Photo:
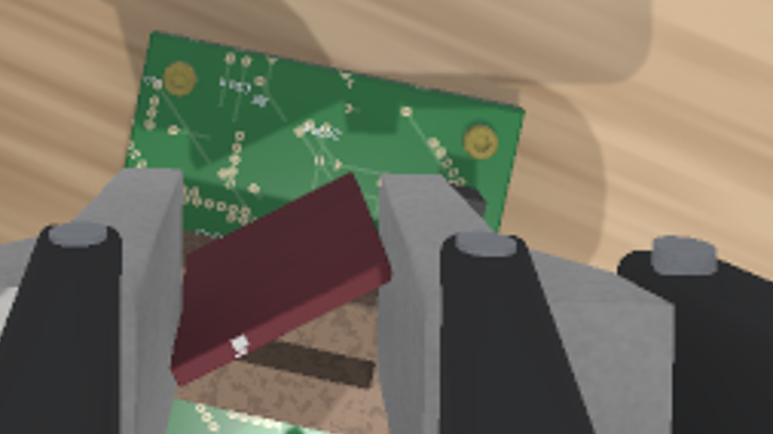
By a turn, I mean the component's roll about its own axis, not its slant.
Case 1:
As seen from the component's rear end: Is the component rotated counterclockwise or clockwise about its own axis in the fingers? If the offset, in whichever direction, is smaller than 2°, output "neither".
counterclockwise
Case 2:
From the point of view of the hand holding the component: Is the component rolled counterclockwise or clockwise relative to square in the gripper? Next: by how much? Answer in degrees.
28° counterclockwise
